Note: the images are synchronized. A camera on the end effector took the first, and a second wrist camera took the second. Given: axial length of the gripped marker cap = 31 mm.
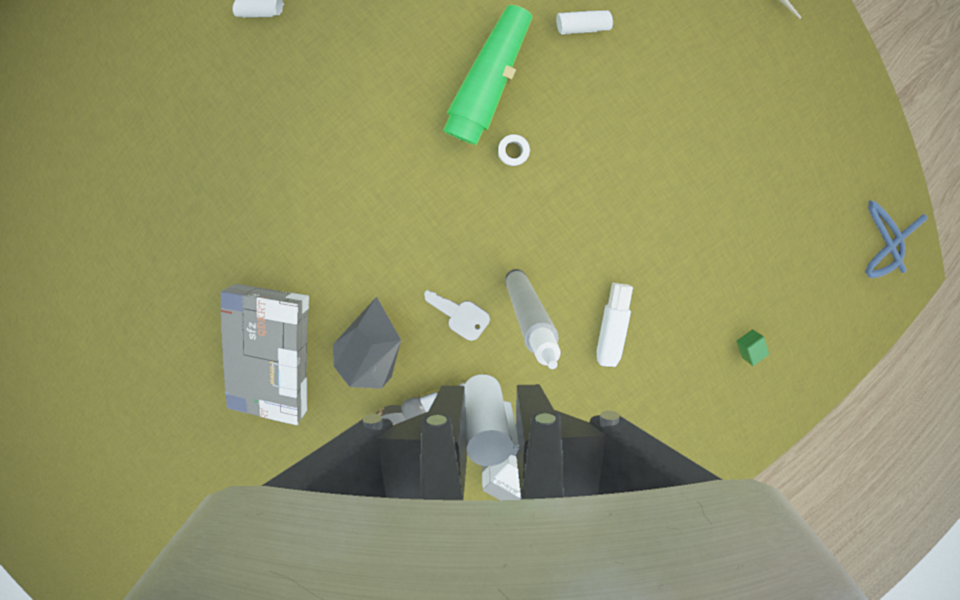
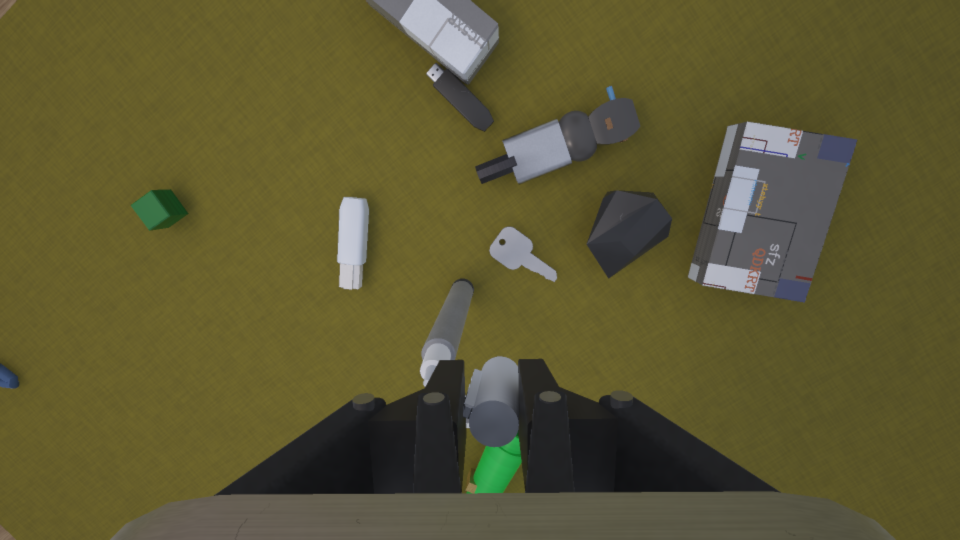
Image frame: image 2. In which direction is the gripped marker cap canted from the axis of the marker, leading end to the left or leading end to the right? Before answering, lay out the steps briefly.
Leading end at [500, 375]
30 mm back along its center line: [494, 421]
If it were straight, that would be at [499, 426]
The difference has a component of 6.7 px to the left
At about 4.04 px/mm, that's 6.7 / 4.04 = 1.7 mm
Its rear end leans asin(1.7 / 30) = 3° that way, so its leading end points to the right
Answer: Right
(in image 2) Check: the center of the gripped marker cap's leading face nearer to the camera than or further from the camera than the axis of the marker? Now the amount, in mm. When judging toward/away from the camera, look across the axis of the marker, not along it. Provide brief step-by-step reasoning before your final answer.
Image 2: leading end at [500, 375], marker at [427, 383]
Image 1: leading end at [481, 390], marker at [552, 364]
Let g be the gap along the axis, d the offset away from image 2's camera, and s the offset to the right in image 2
s ≈ 22.4 mm
In image 2 it looks -10.0 mm out along the axis: 0.46 g + 0.88 d - 0.14 s = -10.0
In image 1 it looks -1.2 mm out along the axis: 0.44 g - 0.73 d - 0.52 s = -1.2
Solving: g = 5.8 mm, d = -10.8 mm
Answer: Nearer, 10.8 mm
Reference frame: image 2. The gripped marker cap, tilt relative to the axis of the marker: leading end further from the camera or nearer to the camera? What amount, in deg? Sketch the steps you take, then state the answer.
If it were straight, the gripped marker cap would be seen about 25° from end-on
It's seen about 22° from end-on
Its rear end leans 25 - 22 = 3° nearer to the camera, so its leading end points further from the camera
Answer: Further, 3°
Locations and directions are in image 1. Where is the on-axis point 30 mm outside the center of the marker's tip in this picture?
[571, 408]
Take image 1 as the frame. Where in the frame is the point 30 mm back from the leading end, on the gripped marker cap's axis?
[489, 445]
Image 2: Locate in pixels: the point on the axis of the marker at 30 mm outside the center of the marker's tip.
[409, 434]
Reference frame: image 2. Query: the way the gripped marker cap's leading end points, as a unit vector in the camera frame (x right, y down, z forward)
[0.10, -0.16, 0.98]
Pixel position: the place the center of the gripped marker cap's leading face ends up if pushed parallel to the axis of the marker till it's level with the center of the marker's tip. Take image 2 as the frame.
[500, 367]
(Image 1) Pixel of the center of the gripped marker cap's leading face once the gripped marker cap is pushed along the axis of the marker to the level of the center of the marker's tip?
[481, 383]
